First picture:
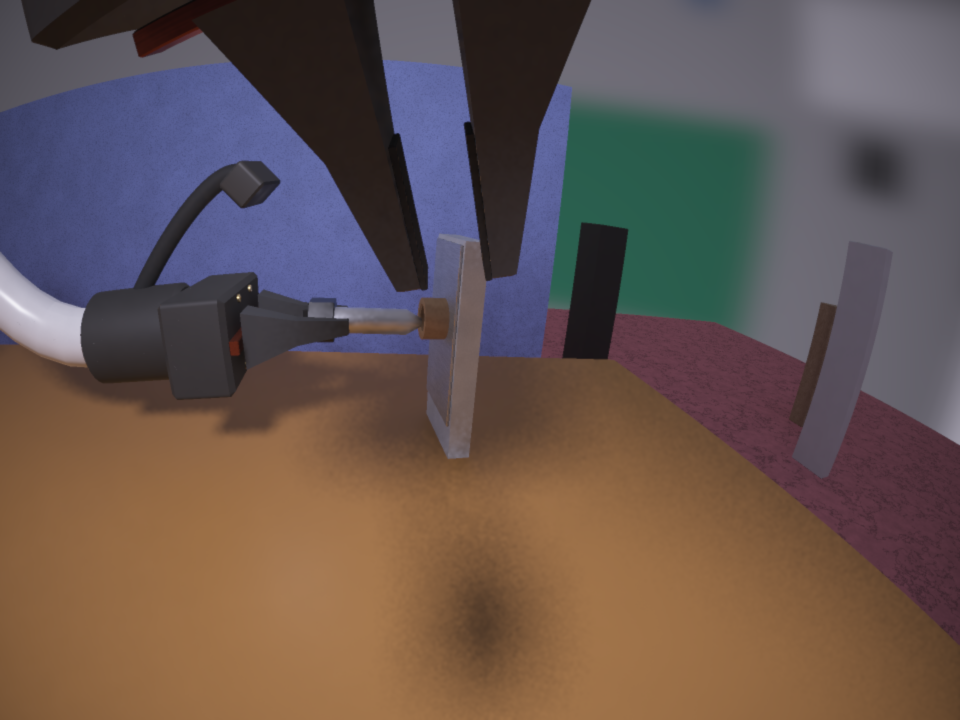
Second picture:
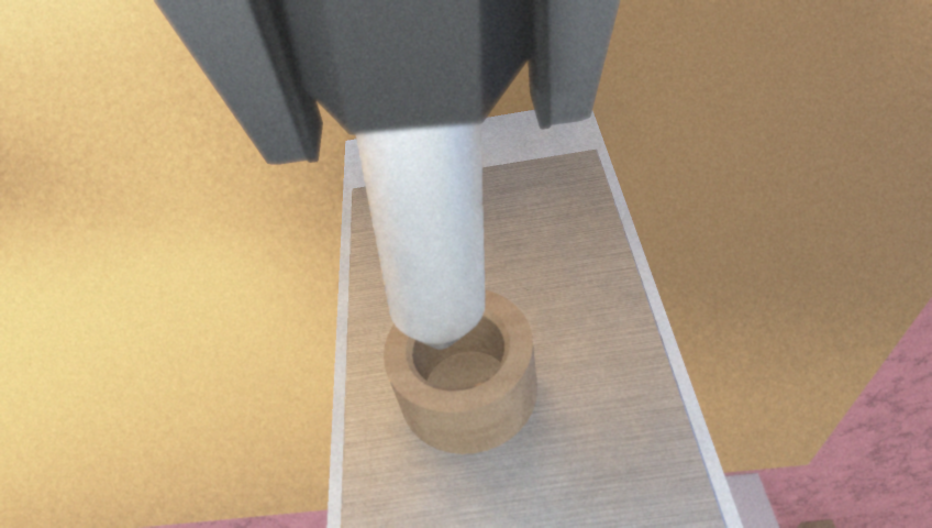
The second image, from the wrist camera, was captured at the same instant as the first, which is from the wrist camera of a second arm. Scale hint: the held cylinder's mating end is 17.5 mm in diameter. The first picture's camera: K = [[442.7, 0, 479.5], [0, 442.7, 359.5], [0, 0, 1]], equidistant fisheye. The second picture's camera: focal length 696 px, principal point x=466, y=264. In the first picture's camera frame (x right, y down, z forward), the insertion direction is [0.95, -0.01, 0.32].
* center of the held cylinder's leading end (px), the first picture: x=421, y=322
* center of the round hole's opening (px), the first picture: x=421, y=318
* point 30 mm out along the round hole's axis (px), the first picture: x=377, y=318
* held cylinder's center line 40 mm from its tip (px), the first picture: x=362, y=320
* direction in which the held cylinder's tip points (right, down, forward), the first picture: [0.97, 0.02, 0.24]
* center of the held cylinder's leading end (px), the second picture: x=440, y=337
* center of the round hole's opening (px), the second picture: x=457, y=345
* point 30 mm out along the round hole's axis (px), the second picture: x=430, y=236
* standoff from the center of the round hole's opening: 0.4 mm
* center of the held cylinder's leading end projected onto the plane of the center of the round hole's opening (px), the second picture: x=441, y=338
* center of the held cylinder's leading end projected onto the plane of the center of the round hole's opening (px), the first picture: x=422, y=322
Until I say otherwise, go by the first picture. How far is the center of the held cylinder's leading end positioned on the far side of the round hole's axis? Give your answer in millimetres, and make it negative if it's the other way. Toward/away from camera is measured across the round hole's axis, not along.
-2.4
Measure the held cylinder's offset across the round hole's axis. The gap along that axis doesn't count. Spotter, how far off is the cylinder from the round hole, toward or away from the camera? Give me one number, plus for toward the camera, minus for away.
+2.4 mm
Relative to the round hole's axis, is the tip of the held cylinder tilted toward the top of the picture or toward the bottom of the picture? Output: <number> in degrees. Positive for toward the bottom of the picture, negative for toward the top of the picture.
1
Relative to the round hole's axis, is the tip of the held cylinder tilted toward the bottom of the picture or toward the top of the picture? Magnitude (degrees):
down, 1°
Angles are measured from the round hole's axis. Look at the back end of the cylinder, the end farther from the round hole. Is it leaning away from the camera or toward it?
Away
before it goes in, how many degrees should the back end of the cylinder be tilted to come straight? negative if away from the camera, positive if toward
+5°
